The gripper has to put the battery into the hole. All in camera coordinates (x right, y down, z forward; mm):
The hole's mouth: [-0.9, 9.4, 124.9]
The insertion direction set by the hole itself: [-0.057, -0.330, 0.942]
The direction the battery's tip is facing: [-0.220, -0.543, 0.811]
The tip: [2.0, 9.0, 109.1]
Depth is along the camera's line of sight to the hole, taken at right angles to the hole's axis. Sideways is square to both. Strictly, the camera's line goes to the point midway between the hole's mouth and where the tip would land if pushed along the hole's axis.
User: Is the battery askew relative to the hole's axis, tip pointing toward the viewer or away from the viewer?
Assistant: toward
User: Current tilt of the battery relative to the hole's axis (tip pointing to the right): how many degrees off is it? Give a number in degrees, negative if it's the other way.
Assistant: -7.4
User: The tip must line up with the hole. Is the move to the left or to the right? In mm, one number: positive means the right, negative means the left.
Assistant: -2.8
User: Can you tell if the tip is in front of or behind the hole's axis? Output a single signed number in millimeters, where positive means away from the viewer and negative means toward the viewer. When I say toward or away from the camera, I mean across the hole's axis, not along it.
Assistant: -5.2
